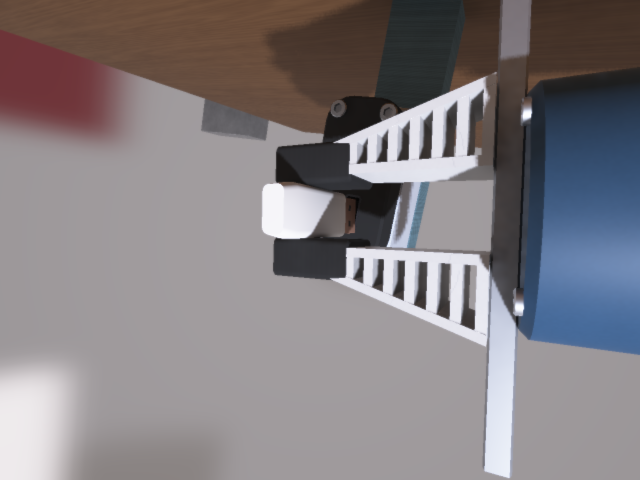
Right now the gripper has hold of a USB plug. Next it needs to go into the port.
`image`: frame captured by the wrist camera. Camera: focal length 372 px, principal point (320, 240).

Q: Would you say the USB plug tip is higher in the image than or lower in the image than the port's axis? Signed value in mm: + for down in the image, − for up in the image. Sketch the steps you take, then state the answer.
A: Leading end at (349, 216), port at (350, 213)
Gap along the axis ≈ 7.1 mm
Pushed straight in, it lands at (356, 216)
Its miss has a component of 3.0 px down in the image
Scale that way ≈ 2.65 px/mm
Offset = 3.0 / 2.65 = 1.1 mm
Answer: +1.1
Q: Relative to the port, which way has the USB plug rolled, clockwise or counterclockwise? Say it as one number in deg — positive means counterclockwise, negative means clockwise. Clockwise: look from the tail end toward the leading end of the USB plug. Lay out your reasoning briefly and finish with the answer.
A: Across its leading end, its midline runs from (349, 233) to (349, 199)
Matched to the port, that would run from (346, 232) to (352, 199)
So it's rolled about 11° counterclockwise
Answer: +11
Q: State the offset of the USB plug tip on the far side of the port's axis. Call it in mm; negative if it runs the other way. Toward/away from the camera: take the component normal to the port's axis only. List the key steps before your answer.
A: Leading end at (349, 216), port at (350, 213)
Gap along the axis ≈ 7.1 mm
Pushed straight in, it lands at (356, 216)
Its miss has a component of 5.8 px towards the camera
Scale that way ≈ 2.49 px/mm
Offset = 5.8 / 2.49 = 2.3 mm
Answer: -2.3
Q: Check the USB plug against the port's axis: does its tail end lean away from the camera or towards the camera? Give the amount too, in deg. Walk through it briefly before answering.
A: Leading end at (349, 216)
30 mm back along its center line: (310, 212)
If it were straight, that would be at (312, 217)
The difference has a component of 1.5 px away from the camera
At about 3.12 px/mm, that's 1.5 / 3.12 = 0.5 mm
Its tail end leans asin(0.5 / 30) = 1° that way, so its leading end points towards the camera
Answer: 1° away
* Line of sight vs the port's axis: 21°
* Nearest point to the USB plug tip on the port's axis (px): (343, 213)
